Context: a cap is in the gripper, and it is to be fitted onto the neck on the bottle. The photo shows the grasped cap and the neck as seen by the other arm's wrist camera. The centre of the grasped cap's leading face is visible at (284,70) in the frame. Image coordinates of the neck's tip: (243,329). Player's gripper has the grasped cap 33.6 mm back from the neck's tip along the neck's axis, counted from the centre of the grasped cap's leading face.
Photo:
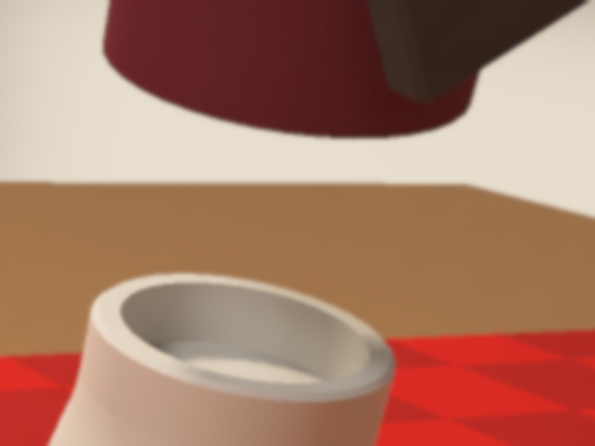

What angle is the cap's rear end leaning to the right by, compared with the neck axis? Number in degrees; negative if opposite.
-1
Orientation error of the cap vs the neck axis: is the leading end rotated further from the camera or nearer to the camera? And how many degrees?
Further, 5°
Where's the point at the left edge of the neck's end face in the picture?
(100,300)
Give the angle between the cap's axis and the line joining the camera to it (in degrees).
72°
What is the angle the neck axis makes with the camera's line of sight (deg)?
69°
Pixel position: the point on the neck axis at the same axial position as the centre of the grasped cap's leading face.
(303,74)
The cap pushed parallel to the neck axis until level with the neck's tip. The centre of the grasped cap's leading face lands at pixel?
(226,325)
